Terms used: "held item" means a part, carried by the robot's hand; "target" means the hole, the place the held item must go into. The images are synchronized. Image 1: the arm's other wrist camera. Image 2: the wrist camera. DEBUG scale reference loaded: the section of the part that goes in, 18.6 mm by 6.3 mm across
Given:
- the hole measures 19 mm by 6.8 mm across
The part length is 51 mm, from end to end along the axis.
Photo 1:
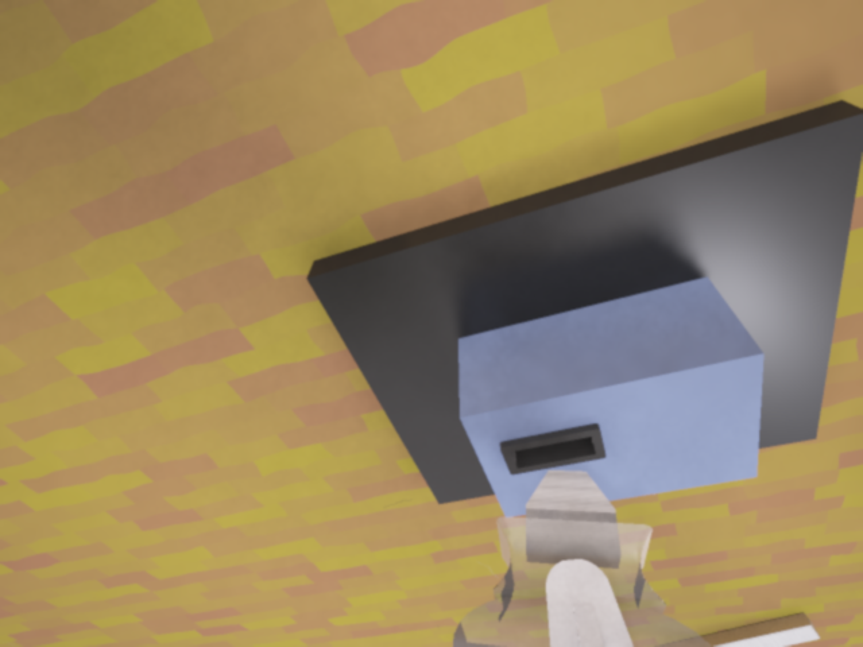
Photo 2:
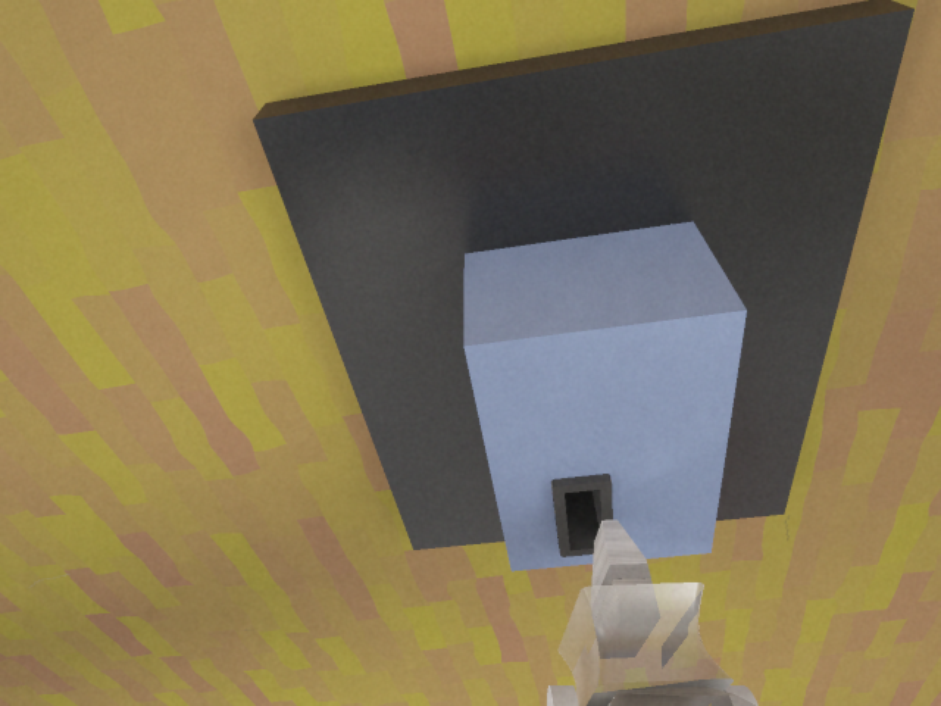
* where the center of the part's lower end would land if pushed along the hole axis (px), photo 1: (564, 460)
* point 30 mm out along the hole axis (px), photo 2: (612, 678)

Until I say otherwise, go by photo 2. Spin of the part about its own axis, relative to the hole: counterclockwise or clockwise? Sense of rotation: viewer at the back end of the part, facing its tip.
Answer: clockwise

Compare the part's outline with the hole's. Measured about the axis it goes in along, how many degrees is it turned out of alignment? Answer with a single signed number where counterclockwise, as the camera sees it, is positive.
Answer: -11 degrees
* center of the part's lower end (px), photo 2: (605, 531)

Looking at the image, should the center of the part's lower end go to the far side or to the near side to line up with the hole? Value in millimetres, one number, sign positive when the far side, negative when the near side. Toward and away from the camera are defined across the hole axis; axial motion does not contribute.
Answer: 2

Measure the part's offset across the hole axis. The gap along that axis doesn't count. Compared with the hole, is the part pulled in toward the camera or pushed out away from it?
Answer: Pulled in
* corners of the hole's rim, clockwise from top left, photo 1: (510, 452), (591, 436), (596, 454), (517, 468)

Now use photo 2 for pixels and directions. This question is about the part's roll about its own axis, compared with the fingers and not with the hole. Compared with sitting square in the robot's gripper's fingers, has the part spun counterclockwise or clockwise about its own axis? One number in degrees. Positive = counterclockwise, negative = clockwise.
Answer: -2
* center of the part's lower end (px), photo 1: (567, 474)
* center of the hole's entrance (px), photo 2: (584, 521)
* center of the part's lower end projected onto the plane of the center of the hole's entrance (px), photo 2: (602, 513)
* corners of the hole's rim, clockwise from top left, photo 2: (564, 493), (600, 489), (602, 547), (570, 550)
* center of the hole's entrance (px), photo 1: (553, 453)
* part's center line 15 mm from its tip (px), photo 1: (570, 535)
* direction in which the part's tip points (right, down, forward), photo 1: [0.14, -0.66, 0.74]
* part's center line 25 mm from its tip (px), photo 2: (635, 672)
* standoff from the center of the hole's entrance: 4 mm
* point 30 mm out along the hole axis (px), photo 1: (578, 580)

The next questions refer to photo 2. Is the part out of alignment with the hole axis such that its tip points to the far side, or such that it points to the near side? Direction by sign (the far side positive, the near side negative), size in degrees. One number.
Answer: -8

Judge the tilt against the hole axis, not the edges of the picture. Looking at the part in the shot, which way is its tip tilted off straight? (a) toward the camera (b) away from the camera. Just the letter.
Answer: a
